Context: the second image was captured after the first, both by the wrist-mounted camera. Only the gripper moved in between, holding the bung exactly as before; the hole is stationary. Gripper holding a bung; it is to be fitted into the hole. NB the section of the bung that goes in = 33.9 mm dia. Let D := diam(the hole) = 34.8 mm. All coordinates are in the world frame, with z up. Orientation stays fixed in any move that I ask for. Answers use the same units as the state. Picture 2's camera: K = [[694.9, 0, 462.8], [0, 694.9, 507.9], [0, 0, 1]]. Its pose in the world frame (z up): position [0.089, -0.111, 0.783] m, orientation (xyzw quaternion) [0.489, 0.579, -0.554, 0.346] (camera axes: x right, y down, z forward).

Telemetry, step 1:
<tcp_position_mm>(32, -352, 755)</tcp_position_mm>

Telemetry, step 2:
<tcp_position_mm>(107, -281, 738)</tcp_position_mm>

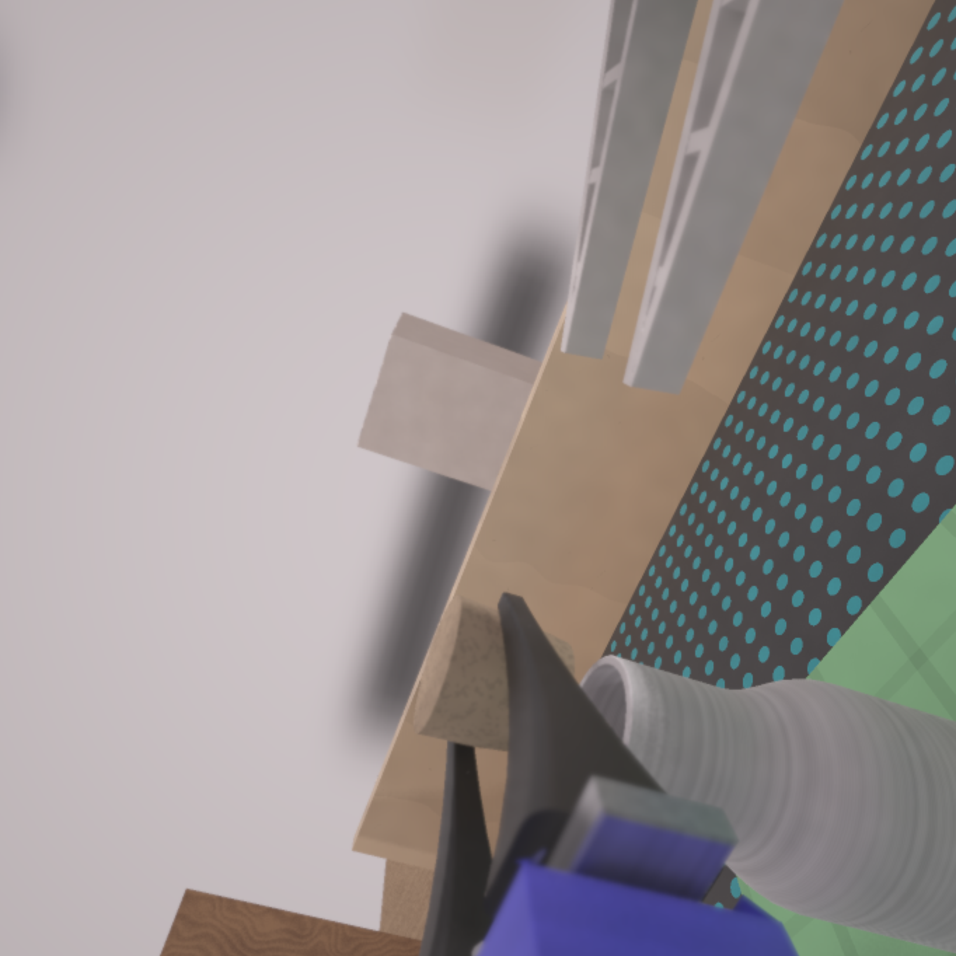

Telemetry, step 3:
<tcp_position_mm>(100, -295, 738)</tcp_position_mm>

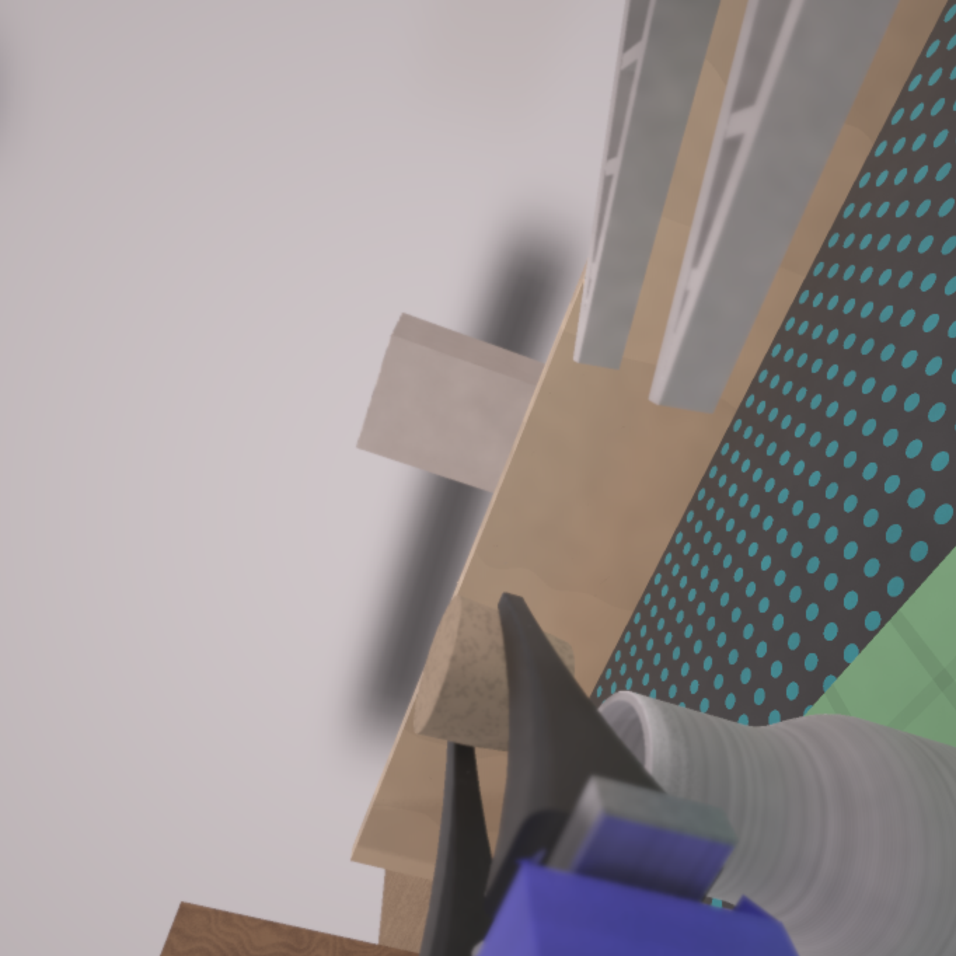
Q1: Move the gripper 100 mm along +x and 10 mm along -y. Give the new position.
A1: (200, -305, 738)
